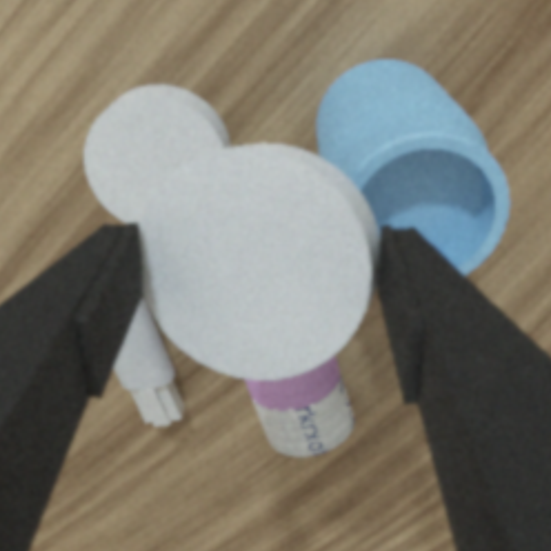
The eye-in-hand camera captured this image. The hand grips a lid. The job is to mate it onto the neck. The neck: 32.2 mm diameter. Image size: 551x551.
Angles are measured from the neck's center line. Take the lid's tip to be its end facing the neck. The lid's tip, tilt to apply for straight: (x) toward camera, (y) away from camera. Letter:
x

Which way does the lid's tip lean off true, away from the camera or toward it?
Away

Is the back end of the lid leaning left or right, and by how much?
Left, 12°

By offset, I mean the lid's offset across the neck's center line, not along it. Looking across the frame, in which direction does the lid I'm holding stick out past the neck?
To the left.

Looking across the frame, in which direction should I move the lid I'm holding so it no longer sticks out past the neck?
To the right.

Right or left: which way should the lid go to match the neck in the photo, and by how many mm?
Right, 28 mm
